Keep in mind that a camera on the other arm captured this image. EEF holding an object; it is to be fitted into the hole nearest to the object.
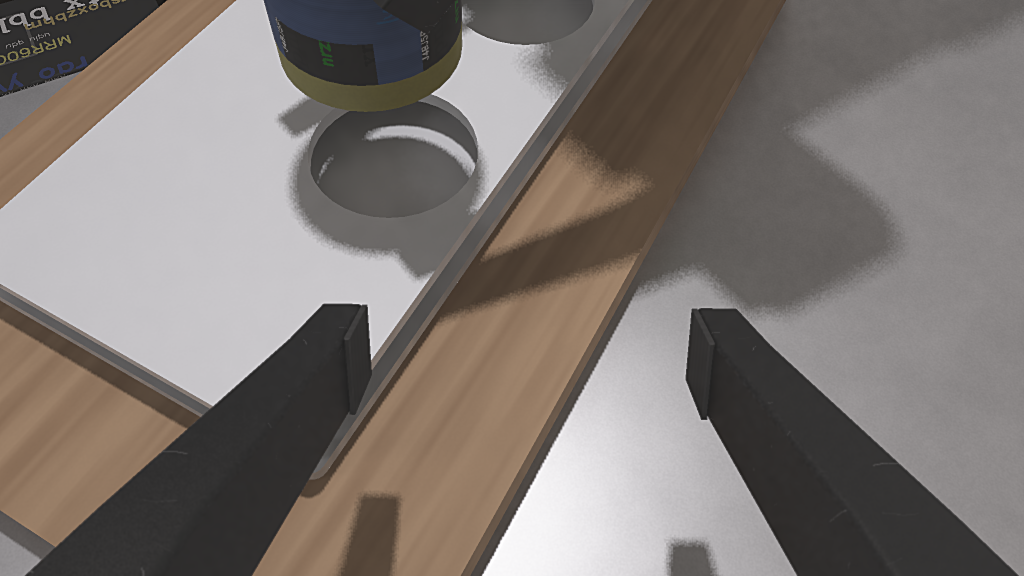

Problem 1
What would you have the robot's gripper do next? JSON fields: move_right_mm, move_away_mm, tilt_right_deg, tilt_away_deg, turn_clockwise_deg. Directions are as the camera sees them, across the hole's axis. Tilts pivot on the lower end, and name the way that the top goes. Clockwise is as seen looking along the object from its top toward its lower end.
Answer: {"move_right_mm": 1.8, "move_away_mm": 0.6, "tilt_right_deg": 0, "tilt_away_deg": 0, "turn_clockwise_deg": 0}

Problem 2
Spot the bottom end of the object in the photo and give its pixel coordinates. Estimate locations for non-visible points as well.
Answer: (372, 50)

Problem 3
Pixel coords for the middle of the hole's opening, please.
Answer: (393, 149)

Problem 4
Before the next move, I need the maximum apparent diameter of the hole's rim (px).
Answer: 170 px

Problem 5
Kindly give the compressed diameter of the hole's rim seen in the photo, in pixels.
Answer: 128 px

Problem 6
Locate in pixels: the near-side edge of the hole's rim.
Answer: (403, 216)

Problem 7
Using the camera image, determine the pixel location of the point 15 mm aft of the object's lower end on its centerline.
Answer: (365, 4)

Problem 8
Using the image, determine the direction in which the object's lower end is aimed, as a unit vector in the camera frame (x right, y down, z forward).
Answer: [-0.04, 0.53, 0.85]

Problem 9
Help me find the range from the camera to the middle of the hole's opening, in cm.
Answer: 25.3 cm

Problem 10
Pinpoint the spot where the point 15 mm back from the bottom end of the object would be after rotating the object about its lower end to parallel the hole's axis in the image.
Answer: (365, 4)

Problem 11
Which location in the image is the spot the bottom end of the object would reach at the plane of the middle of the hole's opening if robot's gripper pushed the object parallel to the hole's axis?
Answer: (387, 151)

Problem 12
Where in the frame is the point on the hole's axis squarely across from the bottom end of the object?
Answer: (379, 48)
